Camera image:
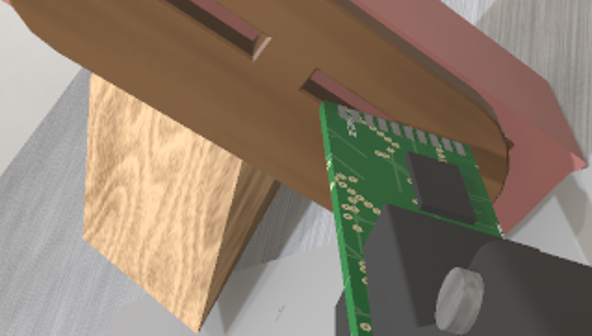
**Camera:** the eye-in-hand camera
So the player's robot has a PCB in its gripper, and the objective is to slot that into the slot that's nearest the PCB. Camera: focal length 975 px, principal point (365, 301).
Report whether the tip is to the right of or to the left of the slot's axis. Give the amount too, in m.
0.0023 m right
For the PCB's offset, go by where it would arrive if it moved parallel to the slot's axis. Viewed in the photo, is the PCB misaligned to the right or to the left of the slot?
Right
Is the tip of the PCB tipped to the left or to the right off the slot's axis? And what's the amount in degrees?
1 degree left
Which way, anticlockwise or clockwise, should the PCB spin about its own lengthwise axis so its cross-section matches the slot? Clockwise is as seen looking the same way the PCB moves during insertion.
Clockwise
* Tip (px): (395, 127)
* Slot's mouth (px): (379, 125)
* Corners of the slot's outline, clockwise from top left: (317, 70), (451, 159), (435, 175), (302, 89)
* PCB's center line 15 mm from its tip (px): (410, 181)
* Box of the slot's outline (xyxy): [302, 70, 451, 175]
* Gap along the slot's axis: 0.0012 m
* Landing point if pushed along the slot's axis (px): (394, 123)
